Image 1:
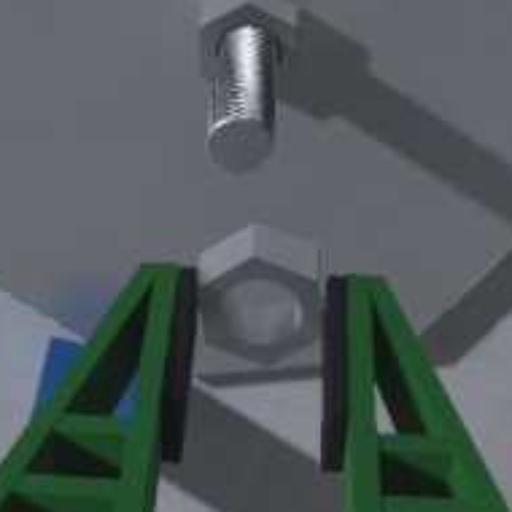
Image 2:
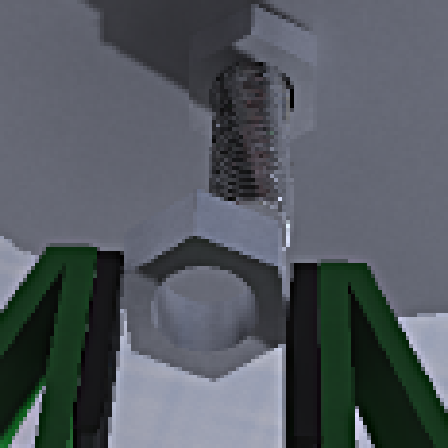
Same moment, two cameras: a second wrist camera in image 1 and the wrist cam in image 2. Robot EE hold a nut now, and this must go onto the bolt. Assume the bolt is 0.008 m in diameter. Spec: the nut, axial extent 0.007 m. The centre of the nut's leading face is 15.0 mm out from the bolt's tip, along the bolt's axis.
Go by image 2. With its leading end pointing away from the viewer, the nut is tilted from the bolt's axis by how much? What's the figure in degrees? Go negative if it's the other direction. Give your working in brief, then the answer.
Leading end at (207, 261)
10 mm back along its center line: (202, 334)
If it were straight, that would be at (203, 334)
The difference has a component of 0.2 px toward the viewer
At about 9.99 px/mm, that's 0.2 / 9.99 = 0.0 mm
Its tail end leans asin(0.0 / 10) = 0° that way
=> 0

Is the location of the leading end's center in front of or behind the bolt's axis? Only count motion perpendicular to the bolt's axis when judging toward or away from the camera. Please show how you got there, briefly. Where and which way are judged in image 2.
Image 2: leading end at (207, 261), bolt at (248, 235)
Image 1: leading end at (262, 276), bolt at (238, 147)
Let g be the gap along the axis, d the offset away from image 2's camera, and s the offset to the right in image 2
s ≈ -3.5 mm
In image 2 it looks 2.3 mm out along the axis: 0.57 g + 0.82 d + 0.01 s = 2.3
In image 1 it looks 13.8 mm out along the axis: 0.5 g - 0.86 d + 0.06 s = 13.8
Solving: g = 15.0 mm, d = -7.6 mm
=> In front

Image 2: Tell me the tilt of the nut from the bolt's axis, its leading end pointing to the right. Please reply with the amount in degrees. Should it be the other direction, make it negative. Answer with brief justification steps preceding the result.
Leading end at (207, 261)
10 mm back along its center line: (202, 334)
If it were straight, that would be at (203, 334)
The difference has a component of 0.4 px to the left
At about 12.64 px/mm, that's 0.4 / 12.64 = 0.0 mm
Its tail end leans asin(0.0 / 10) = 0° that way
=> 0
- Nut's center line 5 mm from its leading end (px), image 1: (261, 303)
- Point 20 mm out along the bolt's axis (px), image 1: (228, 243)
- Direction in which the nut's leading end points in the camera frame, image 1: [0.03, -0.62, 0.78]
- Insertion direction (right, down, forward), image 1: [0.03, -0.62, 0.79]
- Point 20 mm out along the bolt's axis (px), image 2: (245, 371)
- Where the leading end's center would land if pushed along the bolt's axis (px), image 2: (212, 164)
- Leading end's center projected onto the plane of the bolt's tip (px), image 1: (267, 203)
